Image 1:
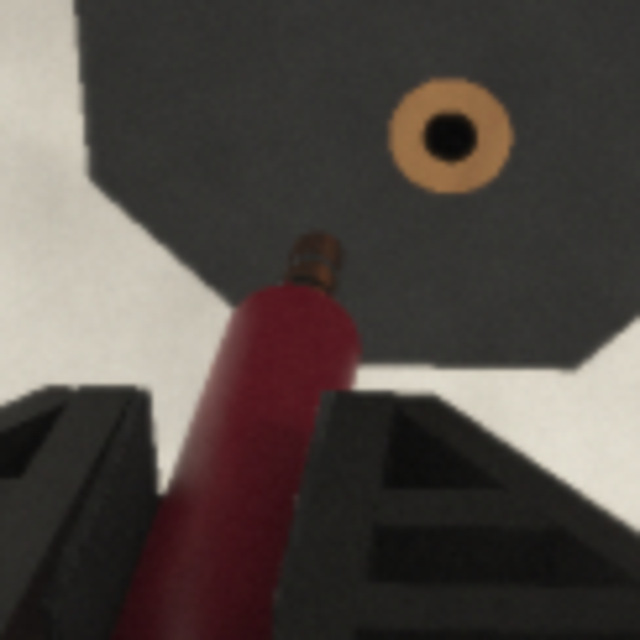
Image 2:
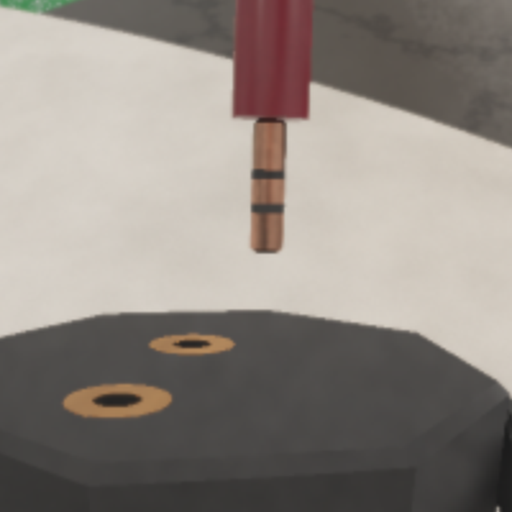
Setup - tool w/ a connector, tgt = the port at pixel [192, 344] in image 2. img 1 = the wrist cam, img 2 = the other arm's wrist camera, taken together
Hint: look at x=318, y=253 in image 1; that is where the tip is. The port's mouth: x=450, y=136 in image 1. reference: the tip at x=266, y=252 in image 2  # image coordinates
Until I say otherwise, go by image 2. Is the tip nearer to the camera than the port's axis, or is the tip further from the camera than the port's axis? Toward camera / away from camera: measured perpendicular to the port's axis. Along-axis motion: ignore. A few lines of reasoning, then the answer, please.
Image 2: tip at x=266, y=252, port at x=192, y=344
Image 1: tip at x=318, y=253, port at x=450, y=136
Let g be the gap along the axis, d the offset away from image 2's camera, and s the offset to the right in image 2
s ≈ 7.4 mm
In image 2 it looks 9.6 mm out along the axis: 0.97 g + 0.23 d - 0.01 s = 9.6
In image 1 it looks 8.5 mm out along the axis: 0.32 g + 0.95 d - 0.04 s = 8.5
Solving: g = 8.5 mm, d = 6.4 mm
Final answer: further
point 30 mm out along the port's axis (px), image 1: x=429, y=323
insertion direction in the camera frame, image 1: [0.06, -0.45, 0.89]
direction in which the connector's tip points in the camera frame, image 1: [0.06, -0.45, 0.89]
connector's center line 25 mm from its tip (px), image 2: x=273, y=15
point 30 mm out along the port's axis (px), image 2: x=197, y=35
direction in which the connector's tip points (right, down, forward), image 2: [-0.03, 0.96, 0.28]
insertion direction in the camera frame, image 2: [-0.03, 0.96, 0.28]
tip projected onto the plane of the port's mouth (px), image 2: x=264, y=330
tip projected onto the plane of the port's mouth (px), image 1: x=331, y=207
